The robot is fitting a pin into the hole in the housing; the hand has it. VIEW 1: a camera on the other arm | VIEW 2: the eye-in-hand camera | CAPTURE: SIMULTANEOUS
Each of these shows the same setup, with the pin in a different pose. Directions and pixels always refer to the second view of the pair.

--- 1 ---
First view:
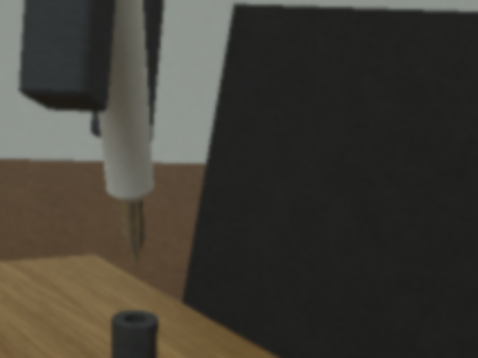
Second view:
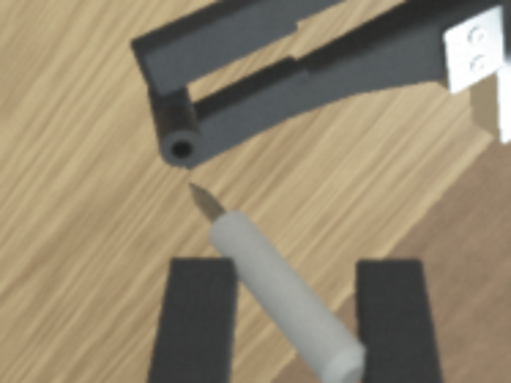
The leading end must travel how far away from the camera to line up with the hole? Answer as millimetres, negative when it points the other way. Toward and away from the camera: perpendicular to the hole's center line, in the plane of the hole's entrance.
0
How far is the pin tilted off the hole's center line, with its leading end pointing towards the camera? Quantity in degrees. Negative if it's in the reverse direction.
3
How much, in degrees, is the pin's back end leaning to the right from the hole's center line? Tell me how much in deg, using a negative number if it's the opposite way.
18
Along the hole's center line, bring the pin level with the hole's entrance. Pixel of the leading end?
(181, 149)
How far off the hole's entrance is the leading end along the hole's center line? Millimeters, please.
11 mm

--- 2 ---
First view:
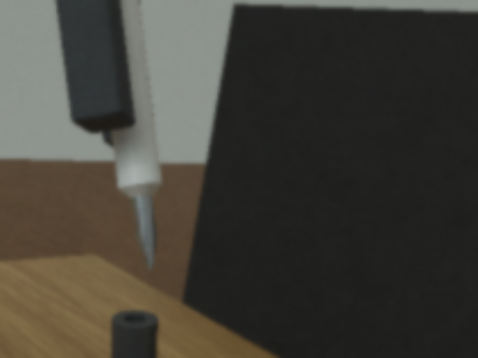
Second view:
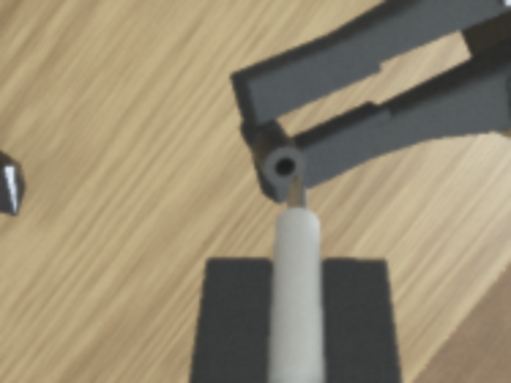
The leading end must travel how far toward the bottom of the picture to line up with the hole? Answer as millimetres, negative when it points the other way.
3
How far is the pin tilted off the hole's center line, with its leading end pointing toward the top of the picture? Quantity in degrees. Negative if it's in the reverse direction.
12
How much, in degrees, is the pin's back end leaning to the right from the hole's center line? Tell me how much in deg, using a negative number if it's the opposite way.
-16
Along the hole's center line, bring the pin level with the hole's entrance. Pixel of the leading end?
(284, 154)
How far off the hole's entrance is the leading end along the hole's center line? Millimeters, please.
10 mm

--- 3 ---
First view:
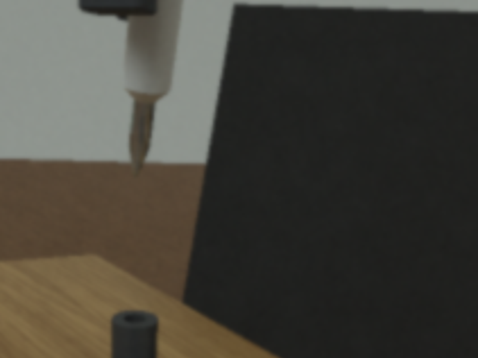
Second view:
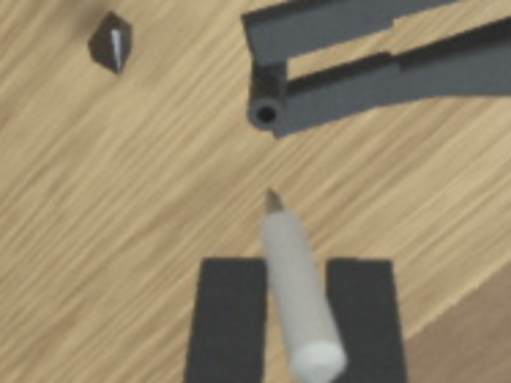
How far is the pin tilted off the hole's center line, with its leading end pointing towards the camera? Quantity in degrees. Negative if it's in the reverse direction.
-9
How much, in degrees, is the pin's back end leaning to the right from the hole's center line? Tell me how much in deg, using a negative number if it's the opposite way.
9
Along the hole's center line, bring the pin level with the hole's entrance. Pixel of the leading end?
(273, 115)
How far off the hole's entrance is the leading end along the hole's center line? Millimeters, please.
26 mm
